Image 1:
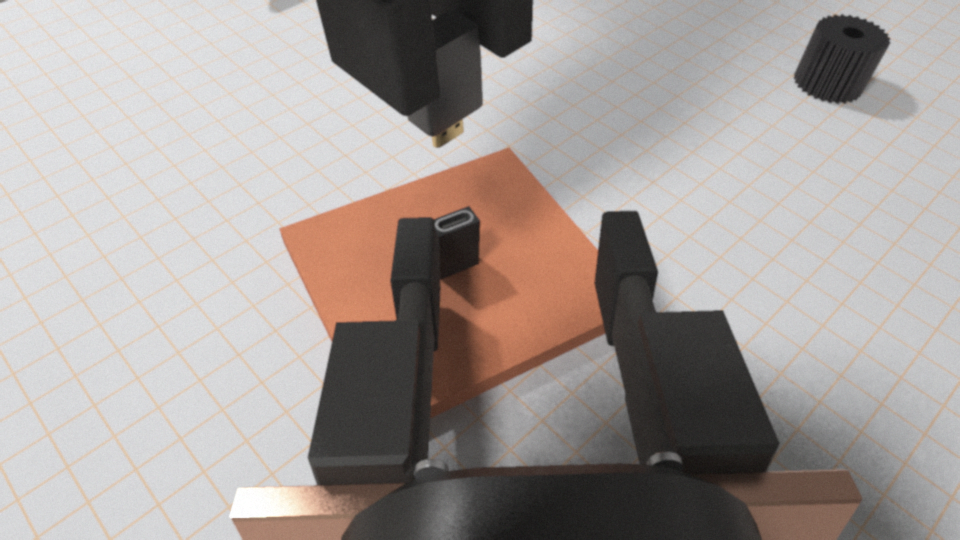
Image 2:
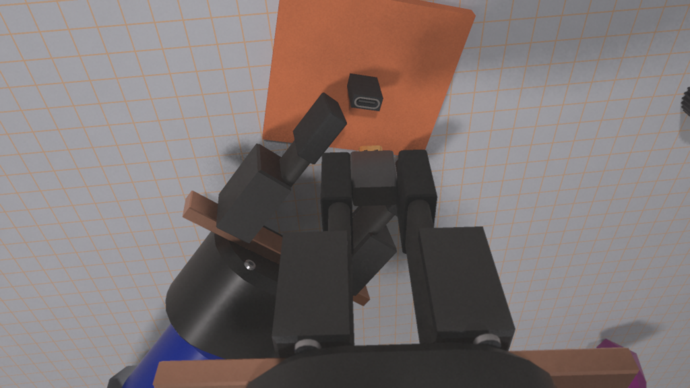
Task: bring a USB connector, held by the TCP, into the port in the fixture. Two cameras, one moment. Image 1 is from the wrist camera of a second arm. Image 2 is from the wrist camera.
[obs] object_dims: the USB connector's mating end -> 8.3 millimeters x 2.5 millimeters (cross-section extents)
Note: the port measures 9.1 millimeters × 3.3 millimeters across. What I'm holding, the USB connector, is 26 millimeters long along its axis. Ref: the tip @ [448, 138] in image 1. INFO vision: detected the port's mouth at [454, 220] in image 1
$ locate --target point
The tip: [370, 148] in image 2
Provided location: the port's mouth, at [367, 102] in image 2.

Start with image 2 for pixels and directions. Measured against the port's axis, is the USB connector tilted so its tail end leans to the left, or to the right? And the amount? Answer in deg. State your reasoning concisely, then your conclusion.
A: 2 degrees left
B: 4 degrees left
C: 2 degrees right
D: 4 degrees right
Tip at [370, 148]
20 mm back along its center line: [373, 183]
If it were straight, that would be at [378, 183]
The difference has a component of 4.5 px to the left
At about 3.08 px/mm, that's 4.5 / 3.08 = 1.5 mm
Its tail end leans asin(1.5 / 20) = 4° that way, so its tip points to the right
Answer: B
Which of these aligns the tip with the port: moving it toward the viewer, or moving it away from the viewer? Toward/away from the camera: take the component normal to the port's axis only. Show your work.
Image 2: tip at [370, 148], port at [367, 102]
Image 1: tip at [448, 138], port at [454, 220]
Let g be the gap along the axis, d the offset away from image 2's camera, and s the offset to the right in image 2
s ≈ -2.6 mm
In image 2 it looks 15.6 mm out along the axis: 0.52 g + 0.85 d + 0.01 s = 15.6
In image 1 it looks 18.0 mm out along the axis: 0.68 g - 0.45 d + 0.57 s = 18.0
Solving: g = 29.1 mm, d = 0.6 mm
Answer: Toward
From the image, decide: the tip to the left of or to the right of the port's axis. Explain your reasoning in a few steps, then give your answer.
Tip at [370, 148], port at [367, 102]
Gap along the axis ≈ 28.9 mm
Pushed straight in, it lands at [361, 105]
Its miss has a component of 6.7 px to the left
Scale that way ≈ 2.52 px/mm
Offset = 6.7 / 2.52 = 2.7 mm
Answer: Left
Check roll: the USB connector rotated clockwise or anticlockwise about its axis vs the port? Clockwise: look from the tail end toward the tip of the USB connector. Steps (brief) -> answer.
Across its tip, its midline runs from [358, 148] to [381, 147]
Matched to the port, that would run from [359, 146] to [381, 150]
So it's rolled about 14° anticlockwise
Answer: Anticlockwise
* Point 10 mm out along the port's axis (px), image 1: [454, 192]
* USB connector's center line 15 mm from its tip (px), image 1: [442, 81]
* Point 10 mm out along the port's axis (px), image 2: [370, 116]
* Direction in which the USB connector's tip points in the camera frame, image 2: [-0.02, -0.65, 0.76]
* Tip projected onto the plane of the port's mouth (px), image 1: [449, 228]
